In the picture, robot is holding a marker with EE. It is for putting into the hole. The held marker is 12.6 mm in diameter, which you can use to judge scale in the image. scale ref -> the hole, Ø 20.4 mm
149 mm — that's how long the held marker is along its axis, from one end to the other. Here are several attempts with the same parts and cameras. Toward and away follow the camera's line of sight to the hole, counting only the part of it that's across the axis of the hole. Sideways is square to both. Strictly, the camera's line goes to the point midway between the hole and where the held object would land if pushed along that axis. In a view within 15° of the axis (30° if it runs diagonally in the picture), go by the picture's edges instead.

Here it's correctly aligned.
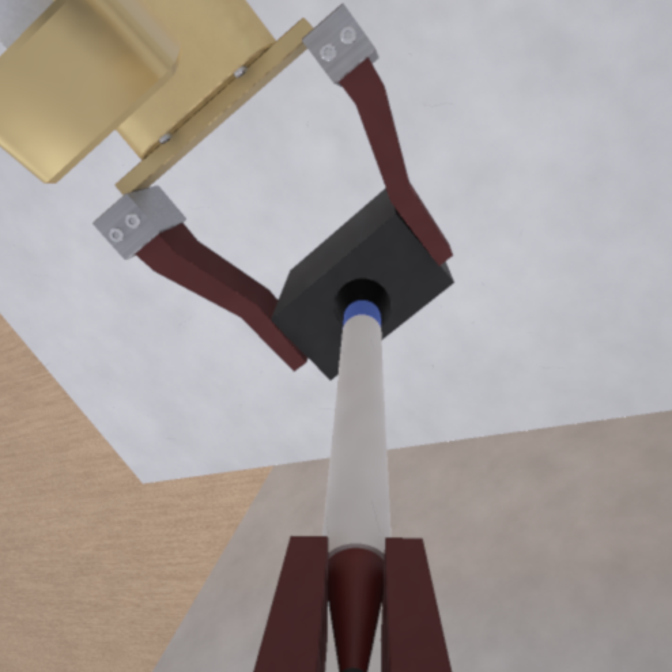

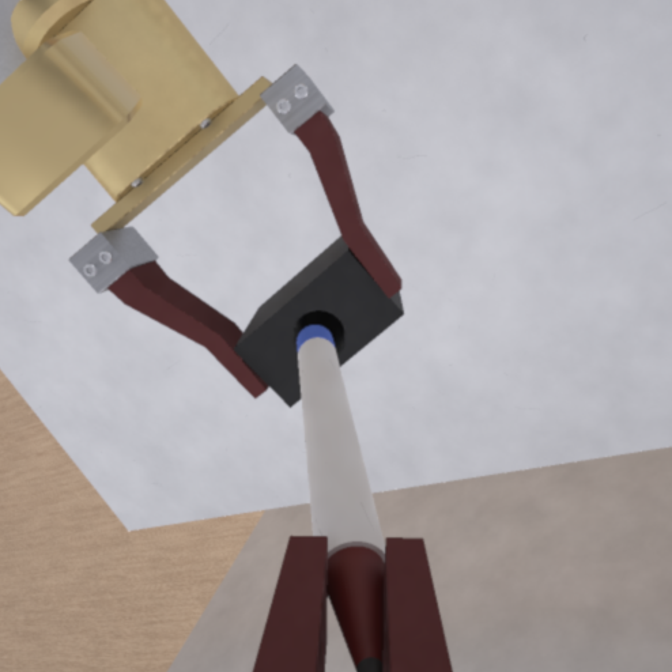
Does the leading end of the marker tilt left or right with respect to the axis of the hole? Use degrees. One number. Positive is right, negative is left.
-7
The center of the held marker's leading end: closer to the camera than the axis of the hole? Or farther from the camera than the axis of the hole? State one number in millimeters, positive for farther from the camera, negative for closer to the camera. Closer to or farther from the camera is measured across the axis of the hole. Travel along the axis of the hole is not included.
-6
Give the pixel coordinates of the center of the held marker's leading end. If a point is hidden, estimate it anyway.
(314, 341)
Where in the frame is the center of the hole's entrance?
(319, 335)
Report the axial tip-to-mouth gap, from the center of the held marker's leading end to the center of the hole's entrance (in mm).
25

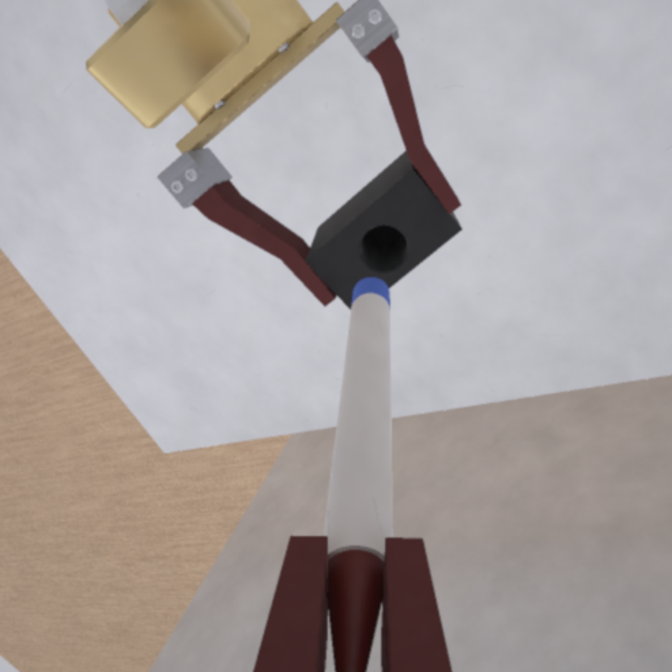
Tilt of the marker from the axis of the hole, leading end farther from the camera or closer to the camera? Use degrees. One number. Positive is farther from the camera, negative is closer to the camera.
-3
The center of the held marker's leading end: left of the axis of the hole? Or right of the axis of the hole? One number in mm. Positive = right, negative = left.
-5
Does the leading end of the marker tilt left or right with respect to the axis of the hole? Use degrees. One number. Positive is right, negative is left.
1
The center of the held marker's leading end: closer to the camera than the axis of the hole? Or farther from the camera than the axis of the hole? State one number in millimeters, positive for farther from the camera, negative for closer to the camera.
-1
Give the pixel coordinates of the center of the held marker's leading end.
(371, 293)
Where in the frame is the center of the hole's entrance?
(383, 249)
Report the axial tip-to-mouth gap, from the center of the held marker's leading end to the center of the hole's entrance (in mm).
59

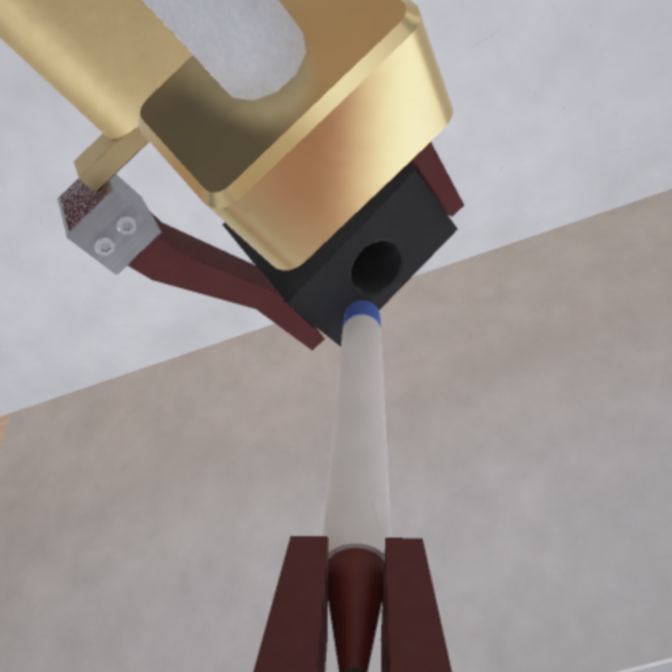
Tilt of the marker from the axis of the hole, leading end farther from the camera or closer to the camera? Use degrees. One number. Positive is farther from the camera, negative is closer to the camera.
30
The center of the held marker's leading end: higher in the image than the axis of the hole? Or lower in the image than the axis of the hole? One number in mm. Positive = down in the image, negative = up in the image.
16
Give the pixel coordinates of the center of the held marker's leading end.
(362, 316)
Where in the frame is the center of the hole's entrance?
(377, 268)
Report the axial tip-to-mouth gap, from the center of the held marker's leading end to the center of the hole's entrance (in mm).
5

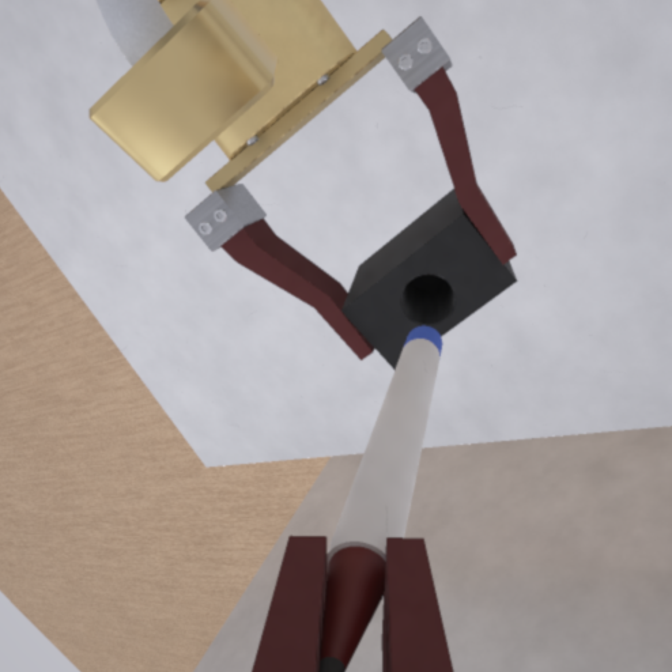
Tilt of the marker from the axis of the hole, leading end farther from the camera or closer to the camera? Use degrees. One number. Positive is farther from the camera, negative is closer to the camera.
4
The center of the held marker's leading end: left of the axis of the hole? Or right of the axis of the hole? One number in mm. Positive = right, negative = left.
-1
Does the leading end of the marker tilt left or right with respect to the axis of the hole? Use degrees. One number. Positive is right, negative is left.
4
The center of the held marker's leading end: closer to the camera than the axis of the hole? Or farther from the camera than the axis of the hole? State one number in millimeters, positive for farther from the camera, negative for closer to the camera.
6
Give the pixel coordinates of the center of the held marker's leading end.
(424, 342)
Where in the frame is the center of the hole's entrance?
(428, 300)
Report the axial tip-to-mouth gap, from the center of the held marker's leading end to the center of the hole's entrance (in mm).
27

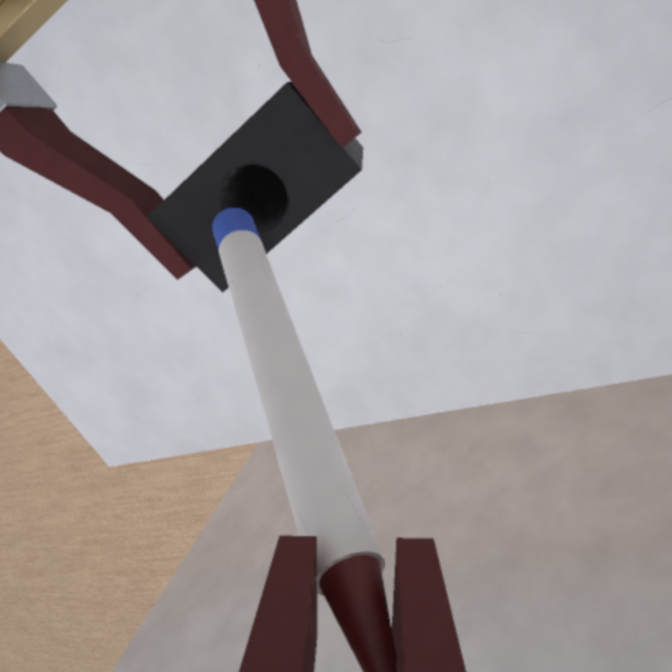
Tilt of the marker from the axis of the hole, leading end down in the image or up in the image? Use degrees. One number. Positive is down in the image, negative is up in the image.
-17
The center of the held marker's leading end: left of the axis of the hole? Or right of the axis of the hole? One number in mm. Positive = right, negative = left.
-7
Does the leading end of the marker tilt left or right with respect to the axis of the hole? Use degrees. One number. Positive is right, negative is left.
-18
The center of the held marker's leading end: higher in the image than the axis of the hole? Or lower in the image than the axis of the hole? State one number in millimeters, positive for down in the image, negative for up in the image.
8
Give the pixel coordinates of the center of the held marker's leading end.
(232, 224)
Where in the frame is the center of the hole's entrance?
(254, 198)
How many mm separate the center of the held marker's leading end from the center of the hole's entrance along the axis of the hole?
Can't tell exactly when looking along the axis: probably 0 to 20 mm. A side view would settle it.

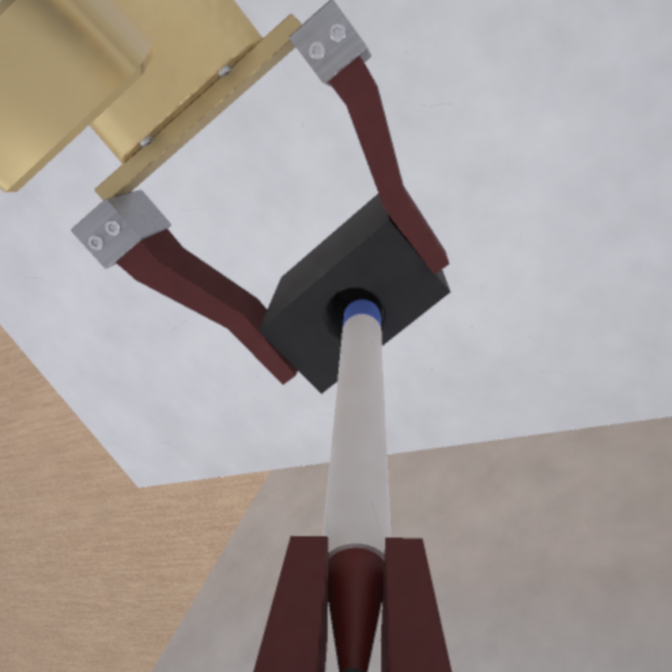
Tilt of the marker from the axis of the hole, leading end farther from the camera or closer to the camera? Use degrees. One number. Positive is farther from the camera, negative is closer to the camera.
0
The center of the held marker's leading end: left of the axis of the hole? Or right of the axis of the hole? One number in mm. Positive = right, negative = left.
3
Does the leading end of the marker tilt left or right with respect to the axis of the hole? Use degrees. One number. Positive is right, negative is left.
0
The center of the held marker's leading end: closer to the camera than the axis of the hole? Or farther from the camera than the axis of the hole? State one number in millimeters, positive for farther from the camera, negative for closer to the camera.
0
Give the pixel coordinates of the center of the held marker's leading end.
(362, 315)
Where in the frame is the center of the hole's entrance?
(354, 315)
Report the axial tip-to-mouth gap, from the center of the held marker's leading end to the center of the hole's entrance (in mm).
0

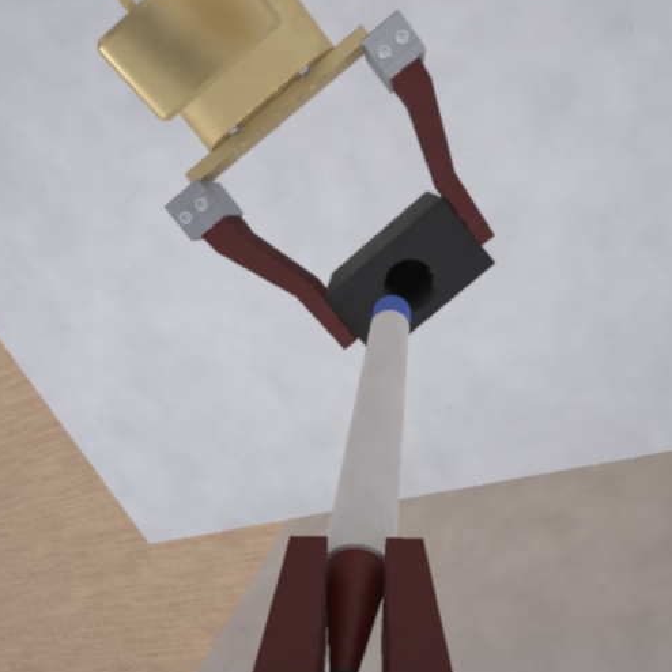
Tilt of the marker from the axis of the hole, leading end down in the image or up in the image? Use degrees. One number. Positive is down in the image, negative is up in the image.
-8
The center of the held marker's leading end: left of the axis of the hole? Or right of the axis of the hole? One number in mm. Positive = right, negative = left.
-8
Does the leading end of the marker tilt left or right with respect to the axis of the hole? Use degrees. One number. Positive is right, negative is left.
5
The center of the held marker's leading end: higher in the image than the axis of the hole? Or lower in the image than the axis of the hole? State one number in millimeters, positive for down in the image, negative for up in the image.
4
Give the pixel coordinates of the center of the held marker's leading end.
(392, 311)
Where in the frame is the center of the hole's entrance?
(410, 285)
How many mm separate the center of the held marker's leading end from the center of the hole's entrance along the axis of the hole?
Can't tell exactly when looking along the axis: probably 25 to 51 mm. A side view would settle it.
